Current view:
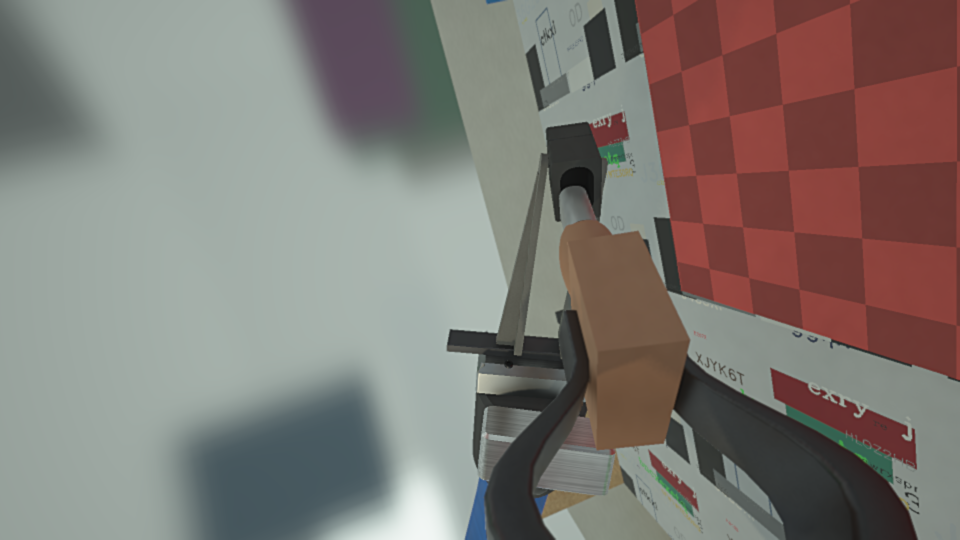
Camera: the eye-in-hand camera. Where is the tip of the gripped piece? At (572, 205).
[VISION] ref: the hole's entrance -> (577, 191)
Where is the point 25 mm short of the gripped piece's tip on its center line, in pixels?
(586, 247)

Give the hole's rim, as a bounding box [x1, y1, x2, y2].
[560, 166, 594, 214]

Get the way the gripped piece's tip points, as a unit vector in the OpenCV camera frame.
[-0.02, -0.69, 0.73]

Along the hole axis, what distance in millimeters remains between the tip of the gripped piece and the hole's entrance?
3.6 mm

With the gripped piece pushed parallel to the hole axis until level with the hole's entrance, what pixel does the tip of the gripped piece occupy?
(571, 200)

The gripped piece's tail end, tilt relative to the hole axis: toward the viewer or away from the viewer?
Away

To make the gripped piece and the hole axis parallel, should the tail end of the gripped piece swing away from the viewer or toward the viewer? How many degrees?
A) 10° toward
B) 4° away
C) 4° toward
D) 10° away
C

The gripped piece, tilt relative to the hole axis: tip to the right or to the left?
Left

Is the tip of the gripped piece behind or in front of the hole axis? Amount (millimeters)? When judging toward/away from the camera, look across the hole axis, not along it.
3.2 mm behind

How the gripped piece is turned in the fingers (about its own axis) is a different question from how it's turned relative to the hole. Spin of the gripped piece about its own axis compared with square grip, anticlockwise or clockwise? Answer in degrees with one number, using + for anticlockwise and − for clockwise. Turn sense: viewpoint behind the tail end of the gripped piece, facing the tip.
9

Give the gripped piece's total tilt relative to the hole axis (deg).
5
